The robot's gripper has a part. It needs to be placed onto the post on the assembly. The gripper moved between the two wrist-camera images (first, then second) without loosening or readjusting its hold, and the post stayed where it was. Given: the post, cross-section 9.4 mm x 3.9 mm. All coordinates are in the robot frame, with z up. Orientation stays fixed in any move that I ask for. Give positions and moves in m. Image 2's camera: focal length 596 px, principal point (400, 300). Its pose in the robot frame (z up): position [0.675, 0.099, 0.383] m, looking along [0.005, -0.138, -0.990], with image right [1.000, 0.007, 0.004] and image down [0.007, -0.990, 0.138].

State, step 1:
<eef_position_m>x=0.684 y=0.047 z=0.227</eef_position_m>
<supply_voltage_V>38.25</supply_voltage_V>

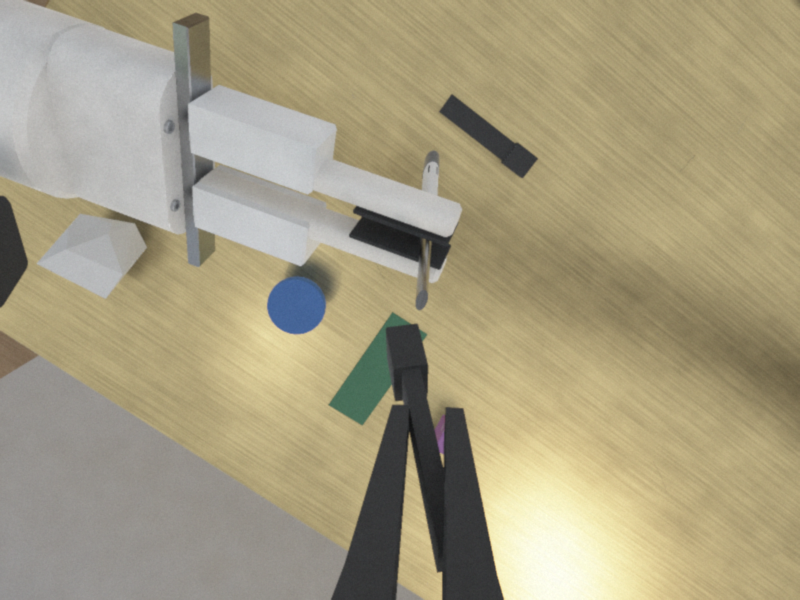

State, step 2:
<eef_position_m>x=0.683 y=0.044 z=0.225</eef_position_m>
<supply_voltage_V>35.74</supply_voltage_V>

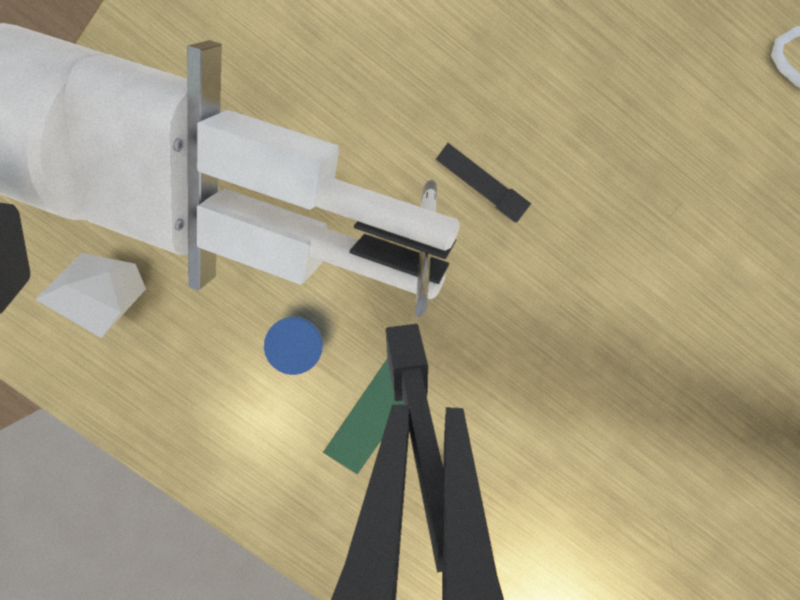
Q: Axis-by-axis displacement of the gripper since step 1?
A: x=-0.001 y=-0.003 z=-0.002

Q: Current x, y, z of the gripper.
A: x=0.683 y=0.044 z=0.225

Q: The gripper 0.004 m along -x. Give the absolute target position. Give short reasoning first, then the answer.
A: Now at x=0.683 y=0.044 z=0.225
Move by x=-0.004 y=0.000 z=0.000
x: 0.683 - 0.004 = 0.679
y: 0.044 + 0.000 = 0.044
z: 0.225 + 0.000 = 0.225
Answer: x=0.679 y=0.044 z=0.225
